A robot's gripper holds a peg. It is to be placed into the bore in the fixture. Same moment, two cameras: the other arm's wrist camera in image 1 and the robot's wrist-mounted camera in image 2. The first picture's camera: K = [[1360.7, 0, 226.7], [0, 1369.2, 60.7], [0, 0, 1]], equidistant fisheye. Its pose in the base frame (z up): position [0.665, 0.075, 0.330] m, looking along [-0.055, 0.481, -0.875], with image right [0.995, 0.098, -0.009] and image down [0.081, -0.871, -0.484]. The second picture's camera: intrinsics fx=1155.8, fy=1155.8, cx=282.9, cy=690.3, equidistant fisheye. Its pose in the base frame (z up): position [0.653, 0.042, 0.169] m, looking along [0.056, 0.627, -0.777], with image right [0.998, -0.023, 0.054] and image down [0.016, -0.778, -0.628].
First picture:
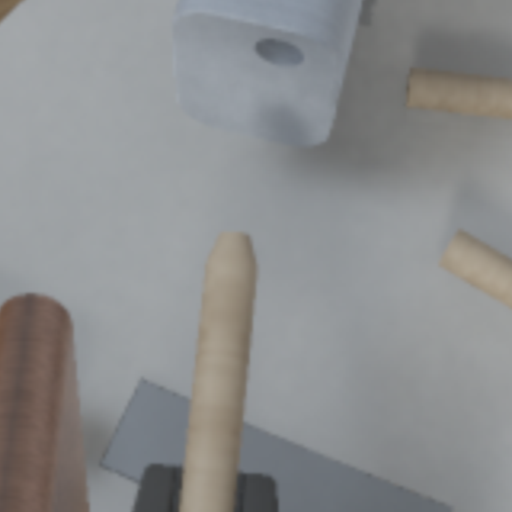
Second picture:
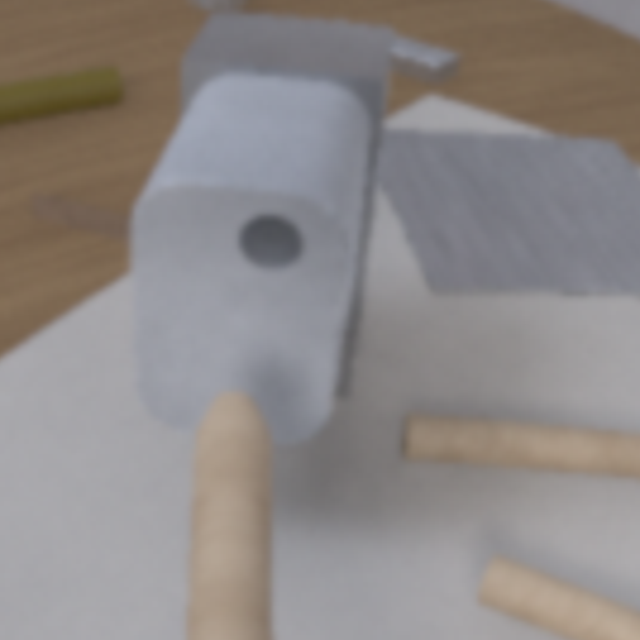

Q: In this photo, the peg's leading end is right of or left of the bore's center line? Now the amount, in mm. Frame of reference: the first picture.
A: right, 1.2 mm
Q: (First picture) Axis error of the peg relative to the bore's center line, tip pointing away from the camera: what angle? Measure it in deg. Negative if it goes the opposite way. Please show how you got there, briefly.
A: If it were straight, the peg would be seen about 69° from end-on
It's seen about 75° from end-on
Its rear end leans 75 - 69 = 6° away from the camera, so its tip points towards the camera
Final answer: -6
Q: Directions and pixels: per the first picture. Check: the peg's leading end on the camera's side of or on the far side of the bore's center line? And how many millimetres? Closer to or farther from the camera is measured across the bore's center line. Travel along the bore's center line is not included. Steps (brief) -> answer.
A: The first picture: tip at (234, 235), bore at (279, 53)
The second picture: tip at (233, 406), bore at (270, 242)
Let g be the gap along the axis, d the offset away from the first picture's camera, and s the offset to the right in the first picture
s ≈ 1.2 mm
In the first picture it looks 38.9 mm out along the axis: 0.88 g + 0.48 d = 38.9
In the second picture it looks 24.9 mm out along the axis: 0.49 g + 0.87 d - 0.09 s = 24.9
Solving: g = 41.2 mm, d = 5.6 mm
Final answer: far side, 5.6 mm
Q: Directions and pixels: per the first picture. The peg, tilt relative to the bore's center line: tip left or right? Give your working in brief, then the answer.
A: Tip at (234, 235)
50 mm back along its center line: (210, 475)
If it were straight, that would be at (171, 464)
The difference has a component of 41.2 px right
At about 5.05 px/mm, that's 41.2 / 5.05 = 8.2 mm
Its rear end leans asin(8.2 / 50) = 9° that way, so its tip points left
Final answer: left
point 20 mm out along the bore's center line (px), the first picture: (257, 133)
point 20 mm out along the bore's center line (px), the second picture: (253, 301)
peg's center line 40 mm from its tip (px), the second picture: (230, 627)
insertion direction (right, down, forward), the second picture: [0.13, -0.77, 0.63]
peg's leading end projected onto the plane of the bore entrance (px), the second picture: (273, 269)
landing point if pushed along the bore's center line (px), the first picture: (281, 65)
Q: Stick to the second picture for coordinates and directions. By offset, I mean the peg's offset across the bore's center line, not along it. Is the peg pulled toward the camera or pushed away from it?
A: pushed
